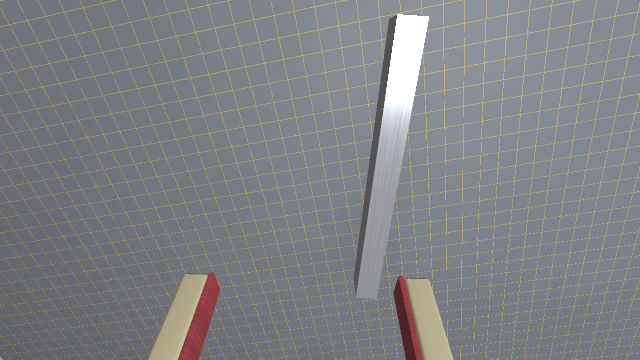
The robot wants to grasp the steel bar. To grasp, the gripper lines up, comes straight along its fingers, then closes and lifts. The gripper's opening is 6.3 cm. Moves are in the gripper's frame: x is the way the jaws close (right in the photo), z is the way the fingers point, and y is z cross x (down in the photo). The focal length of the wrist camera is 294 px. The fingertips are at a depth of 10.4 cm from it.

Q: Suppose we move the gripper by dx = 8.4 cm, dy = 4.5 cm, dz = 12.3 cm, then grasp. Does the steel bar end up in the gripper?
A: No

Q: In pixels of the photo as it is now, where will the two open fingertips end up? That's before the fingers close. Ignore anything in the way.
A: (383, 174) and (465, 175)

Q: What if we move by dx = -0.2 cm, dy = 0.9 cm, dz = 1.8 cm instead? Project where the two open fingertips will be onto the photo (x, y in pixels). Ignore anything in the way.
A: (230, 253) and (380, 256)

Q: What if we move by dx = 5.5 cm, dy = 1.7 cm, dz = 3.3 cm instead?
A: (360, 241) and (492, 243)

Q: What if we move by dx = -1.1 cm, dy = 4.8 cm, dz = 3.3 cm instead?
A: (233, 276) and (349, 278)

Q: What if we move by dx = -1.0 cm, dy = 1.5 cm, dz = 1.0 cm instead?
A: (207, 279) and (359, 282)
